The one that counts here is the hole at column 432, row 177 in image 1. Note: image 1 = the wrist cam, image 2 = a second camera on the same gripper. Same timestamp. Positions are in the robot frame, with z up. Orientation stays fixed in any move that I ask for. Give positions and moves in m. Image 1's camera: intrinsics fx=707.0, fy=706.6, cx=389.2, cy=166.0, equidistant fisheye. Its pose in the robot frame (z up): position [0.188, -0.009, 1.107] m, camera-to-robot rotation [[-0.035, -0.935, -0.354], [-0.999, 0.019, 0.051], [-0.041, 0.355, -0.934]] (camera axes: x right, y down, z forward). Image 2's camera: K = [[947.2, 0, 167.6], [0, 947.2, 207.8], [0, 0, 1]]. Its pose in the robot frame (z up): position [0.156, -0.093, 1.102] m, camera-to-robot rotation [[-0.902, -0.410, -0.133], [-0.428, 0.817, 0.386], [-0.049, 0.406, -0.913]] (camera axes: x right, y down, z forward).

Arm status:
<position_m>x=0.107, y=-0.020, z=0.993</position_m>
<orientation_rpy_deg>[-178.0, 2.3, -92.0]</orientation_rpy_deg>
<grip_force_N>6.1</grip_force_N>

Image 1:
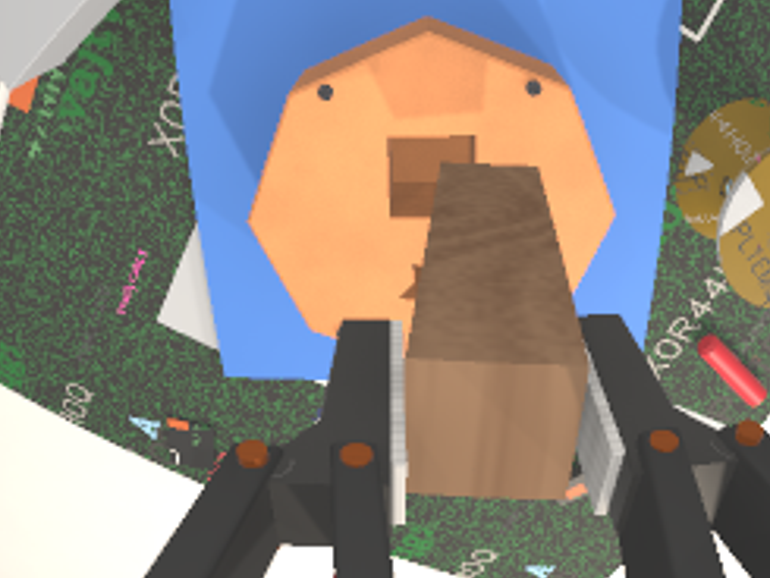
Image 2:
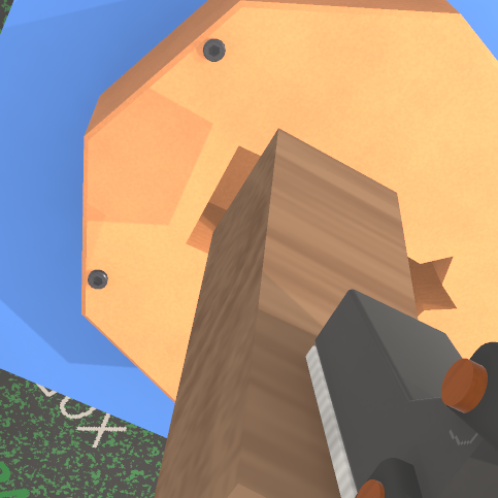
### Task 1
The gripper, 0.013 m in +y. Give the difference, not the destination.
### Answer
x=0.000, y=0.013, z=0.000
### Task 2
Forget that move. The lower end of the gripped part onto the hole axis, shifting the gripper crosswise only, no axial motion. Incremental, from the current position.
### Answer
x=-0.001, y=0.016, z=0.000
